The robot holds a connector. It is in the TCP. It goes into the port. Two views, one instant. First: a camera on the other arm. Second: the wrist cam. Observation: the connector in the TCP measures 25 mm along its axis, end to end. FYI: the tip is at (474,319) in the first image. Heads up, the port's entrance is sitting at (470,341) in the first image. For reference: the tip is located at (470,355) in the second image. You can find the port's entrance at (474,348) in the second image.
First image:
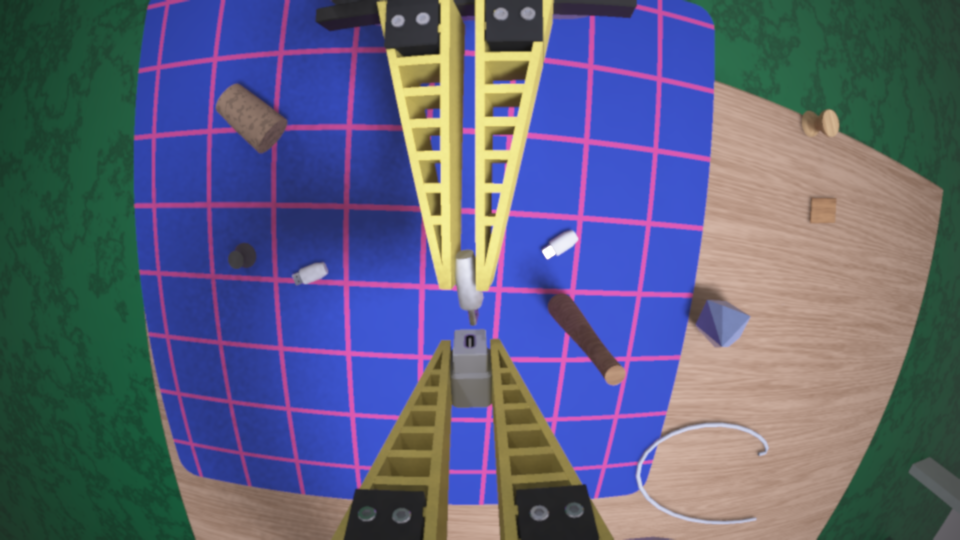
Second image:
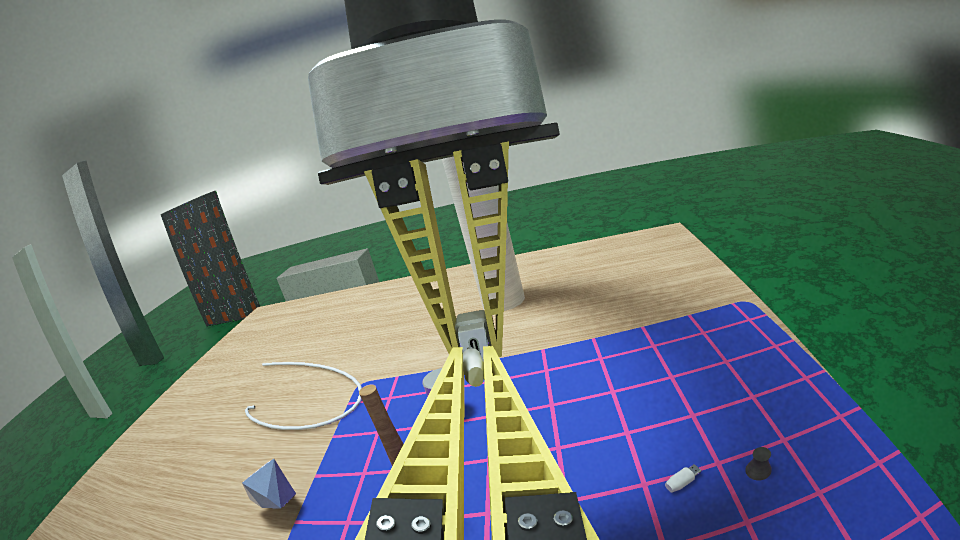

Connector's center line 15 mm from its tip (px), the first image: (468,282)
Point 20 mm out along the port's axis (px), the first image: (468,291)
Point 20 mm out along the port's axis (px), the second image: (474,366)
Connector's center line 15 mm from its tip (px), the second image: (473,367)
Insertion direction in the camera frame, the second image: [-0.01, -0.20, 0.98]
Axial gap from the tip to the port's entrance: 0.91 cm
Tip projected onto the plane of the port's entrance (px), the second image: (470,347)
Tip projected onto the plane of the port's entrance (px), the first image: (475,341)
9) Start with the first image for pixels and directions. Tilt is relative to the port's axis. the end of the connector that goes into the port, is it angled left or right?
right
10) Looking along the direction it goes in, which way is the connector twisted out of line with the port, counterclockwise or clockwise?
It's twisted 9° clockwise out of line.
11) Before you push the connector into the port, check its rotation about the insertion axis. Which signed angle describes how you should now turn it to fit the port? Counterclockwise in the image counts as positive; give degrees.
+9°
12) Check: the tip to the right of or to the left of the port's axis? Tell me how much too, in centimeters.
0.18 cm right
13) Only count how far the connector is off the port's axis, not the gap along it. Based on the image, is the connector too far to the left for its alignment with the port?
No
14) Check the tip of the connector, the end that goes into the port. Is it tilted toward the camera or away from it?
Away from it
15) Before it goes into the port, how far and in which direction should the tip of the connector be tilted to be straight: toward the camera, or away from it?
3° toward the camera
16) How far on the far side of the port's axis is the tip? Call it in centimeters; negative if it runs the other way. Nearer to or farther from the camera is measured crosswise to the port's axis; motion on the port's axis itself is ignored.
-0.06
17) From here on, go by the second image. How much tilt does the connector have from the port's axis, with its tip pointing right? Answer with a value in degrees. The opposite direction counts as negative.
-5
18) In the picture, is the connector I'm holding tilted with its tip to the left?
Yes
